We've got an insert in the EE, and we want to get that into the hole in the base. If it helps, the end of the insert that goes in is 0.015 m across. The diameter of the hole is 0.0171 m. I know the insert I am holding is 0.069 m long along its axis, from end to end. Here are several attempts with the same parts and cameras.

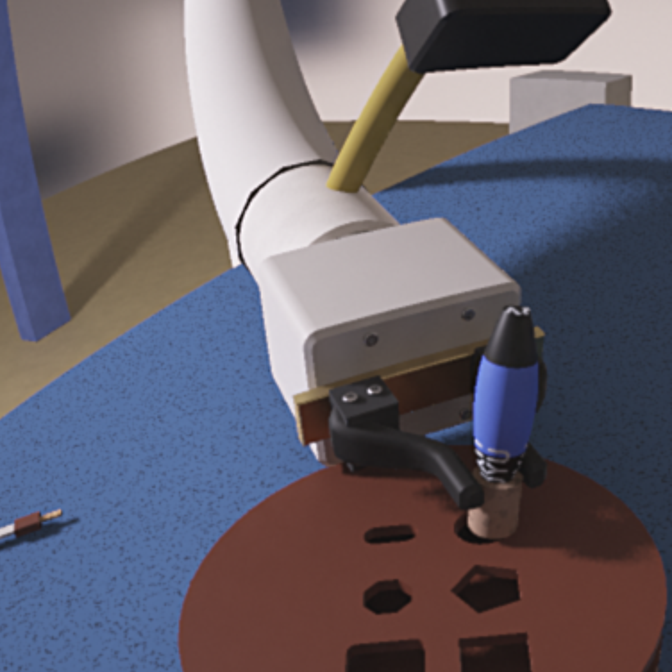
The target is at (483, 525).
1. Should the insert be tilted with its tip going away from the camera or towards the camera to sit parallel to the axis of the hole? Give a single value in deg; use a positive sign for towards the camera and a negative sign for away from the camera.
-4
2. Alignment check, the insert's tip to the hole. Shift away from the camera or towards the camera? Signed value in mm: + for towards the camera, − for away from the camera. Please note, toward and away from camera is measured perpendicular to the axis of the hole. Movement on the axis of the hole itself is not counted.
-3.4

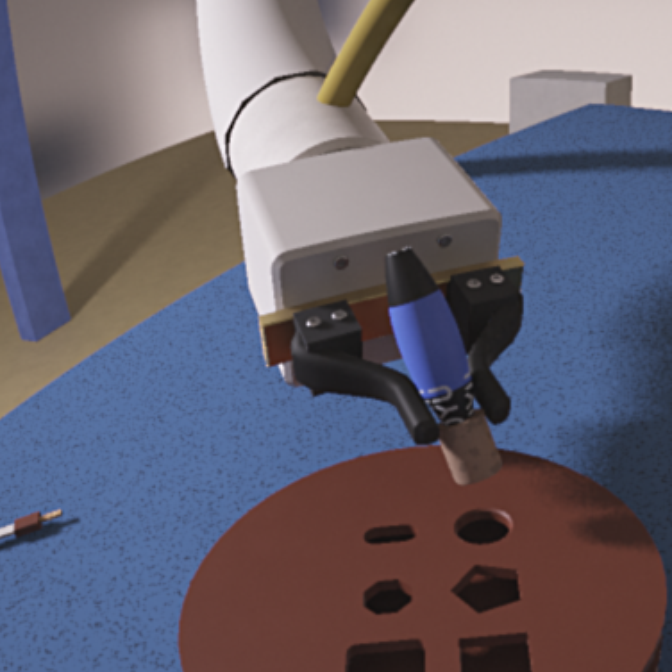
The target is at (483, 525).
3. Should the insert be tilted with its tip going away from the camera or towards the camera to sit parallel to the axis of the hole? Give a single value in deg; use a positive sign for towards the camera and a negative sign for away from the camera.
-15
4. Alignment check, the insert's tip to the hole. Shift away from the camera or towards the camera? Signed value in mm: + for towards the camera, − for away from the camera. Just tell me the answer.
-0.3

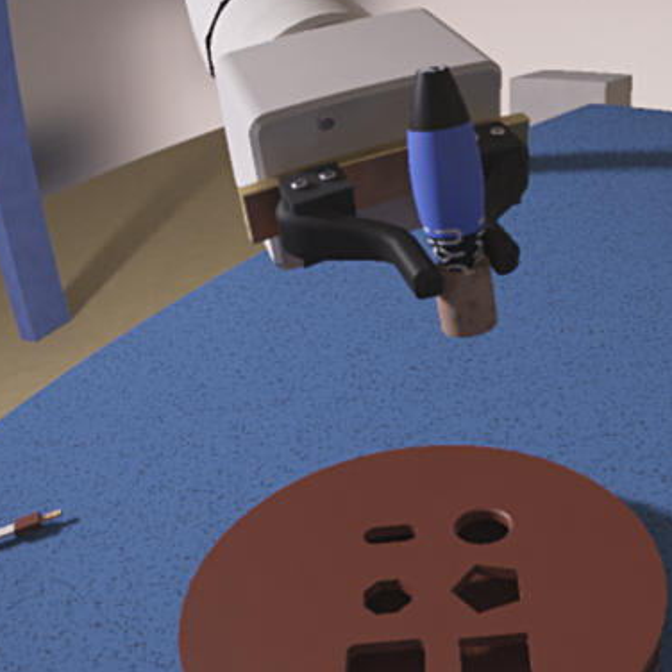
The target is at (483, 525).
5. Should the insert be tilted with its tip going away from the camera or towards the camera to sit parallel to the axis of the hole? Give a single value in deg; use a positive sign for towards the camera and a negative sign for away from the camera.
+1
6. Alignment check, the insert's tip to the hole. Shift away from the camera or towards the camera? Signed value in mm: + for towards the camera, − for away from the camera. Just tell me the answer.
-0.1

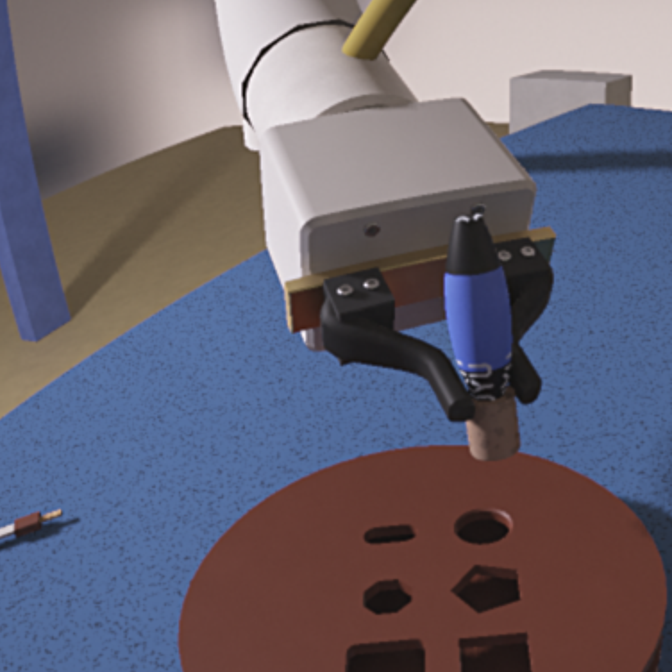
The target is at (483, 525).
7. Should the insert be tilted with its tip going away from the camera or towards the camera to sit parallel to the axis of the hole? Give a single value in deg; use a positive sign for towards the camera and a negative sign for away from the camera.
-5
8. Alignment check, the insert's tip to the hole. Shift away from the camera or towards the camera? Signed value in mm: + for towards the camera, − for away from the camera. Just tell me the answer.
+2.0

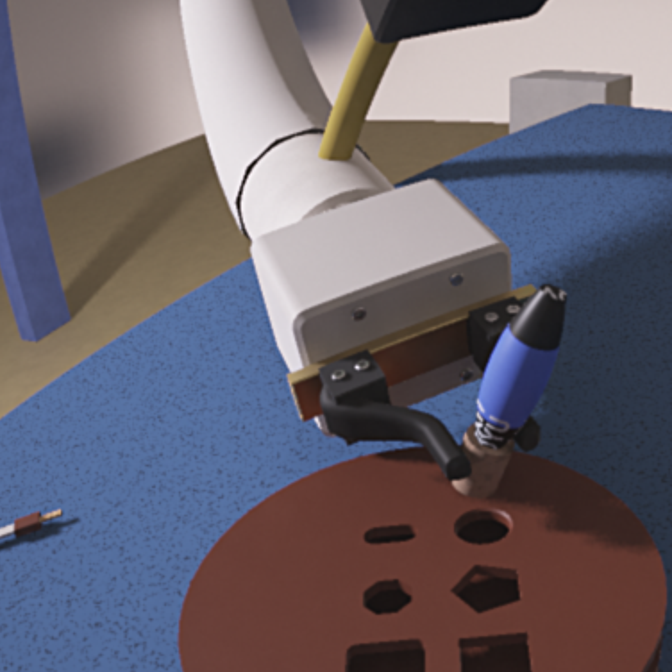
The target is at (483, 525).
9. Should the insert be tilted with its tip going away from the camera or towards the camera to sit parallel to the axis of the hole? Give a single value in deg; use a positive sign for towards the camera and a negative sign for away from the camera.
+7
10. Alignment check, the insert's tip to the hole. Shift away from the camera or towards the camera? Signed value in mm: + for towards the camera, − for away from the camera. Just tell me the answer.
+6.6

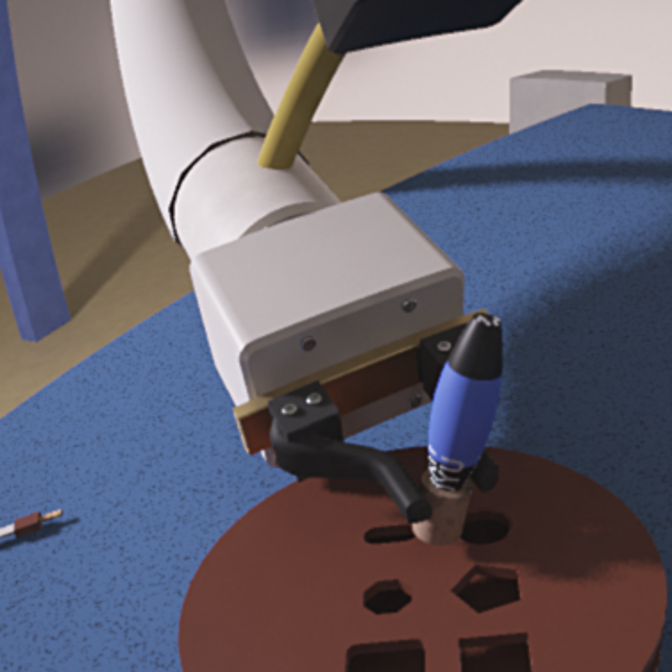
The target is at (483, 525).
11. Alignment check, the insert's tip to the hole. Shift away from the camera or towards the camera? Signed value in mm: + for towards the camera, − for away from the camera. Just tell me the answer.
-7.1

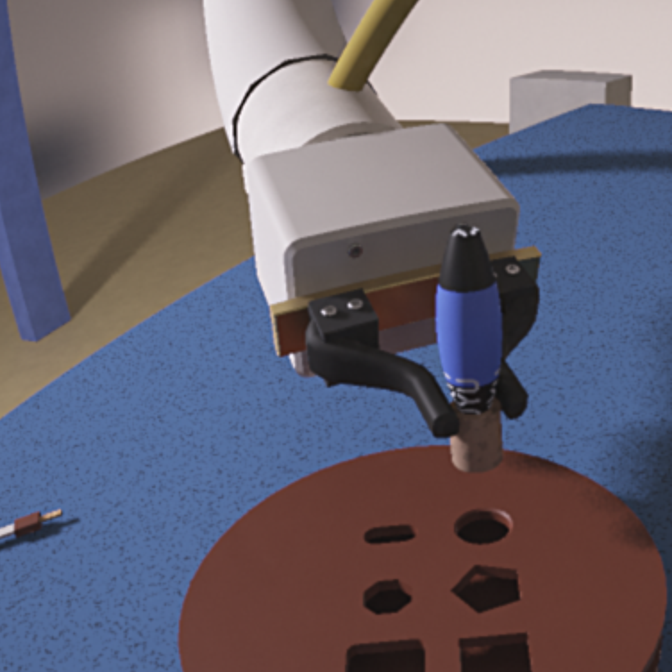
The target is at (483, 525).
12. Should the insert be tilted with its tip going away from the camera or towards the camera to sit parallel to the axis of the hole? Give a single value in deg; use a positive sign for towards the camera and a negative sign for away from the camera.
0
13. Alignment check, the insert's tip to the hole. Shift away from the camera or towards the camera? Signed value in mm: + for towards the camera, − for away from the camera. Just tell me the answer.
0.0

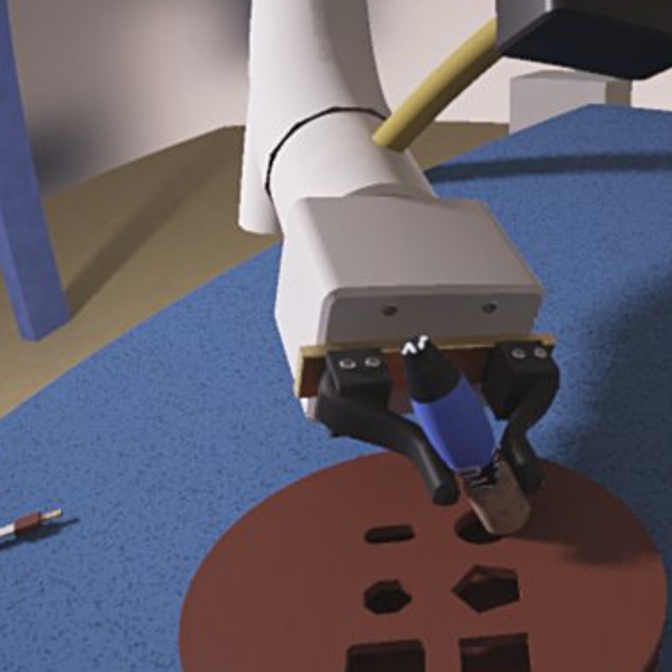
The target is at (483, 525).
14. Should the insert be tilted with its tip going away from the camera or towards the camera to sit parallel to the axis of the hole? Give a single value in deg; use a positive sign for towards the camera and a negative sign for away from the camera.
+9
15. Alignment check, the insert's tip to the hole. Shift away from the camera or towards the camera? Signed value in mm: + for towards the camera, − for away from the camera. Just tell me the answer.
+0.3
